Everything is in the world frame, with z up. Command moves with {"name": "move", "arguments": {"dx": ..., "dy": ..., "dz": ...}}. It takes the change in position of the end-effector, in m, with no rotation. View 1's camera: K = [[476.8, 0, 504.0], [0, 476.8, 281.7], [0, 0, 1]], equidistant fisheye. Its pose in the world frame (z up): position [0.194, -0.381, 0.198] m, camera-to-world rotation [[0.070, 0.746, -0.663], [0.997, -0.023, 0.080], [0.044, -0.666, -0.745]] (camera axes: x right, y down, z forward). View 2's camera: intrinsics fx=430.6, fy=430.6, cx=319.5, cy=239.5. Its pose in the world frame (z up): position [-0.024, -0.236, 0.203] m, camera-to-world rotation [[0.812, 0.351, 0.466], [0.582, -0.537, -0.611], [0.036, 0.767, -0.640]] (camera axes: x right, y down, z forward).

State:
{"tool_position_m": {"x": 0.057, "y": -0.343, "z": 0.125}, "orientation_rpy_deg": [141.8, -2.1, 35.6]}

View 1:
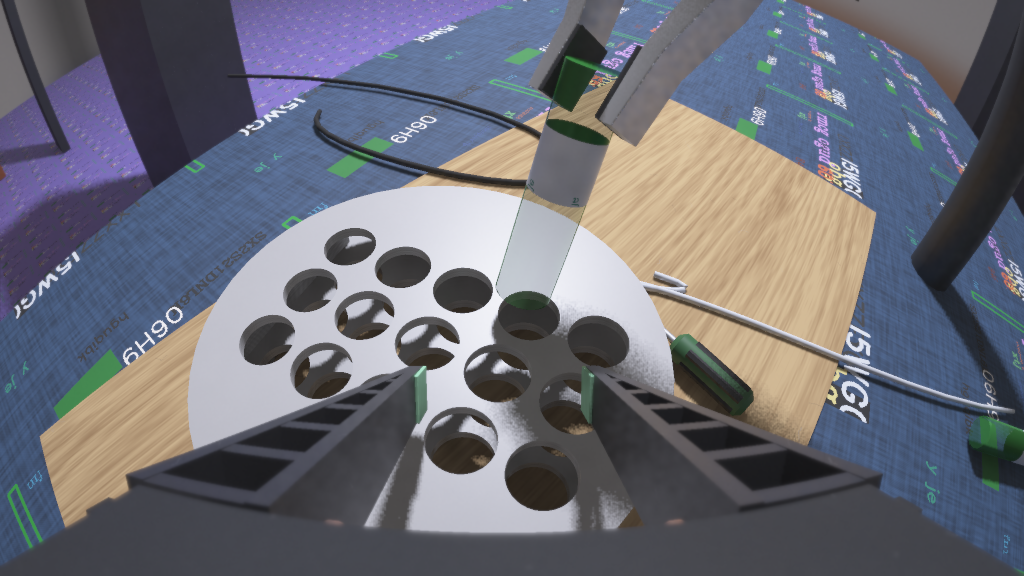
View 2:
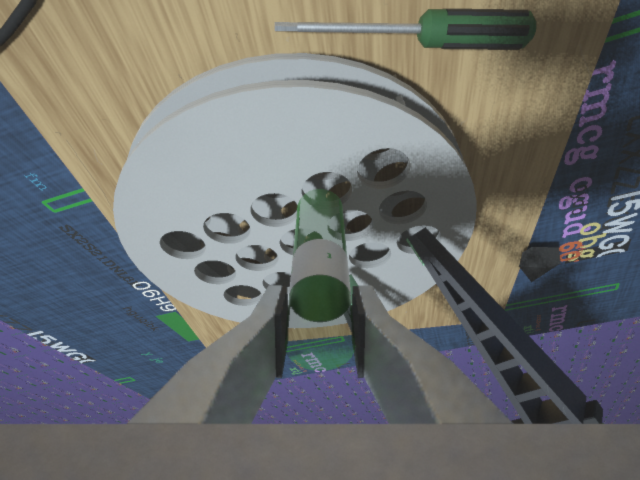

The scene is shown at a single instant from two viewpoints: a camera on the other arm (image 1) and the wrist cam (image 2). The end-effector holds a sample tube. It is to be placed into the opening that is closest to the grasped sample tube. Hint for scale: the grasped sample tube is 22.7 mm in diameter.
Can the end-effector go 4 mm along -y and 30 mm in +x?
{"name": "move", "arguments": {"dx": 0.030, "dy": -0.004, "dz": 0.000}}
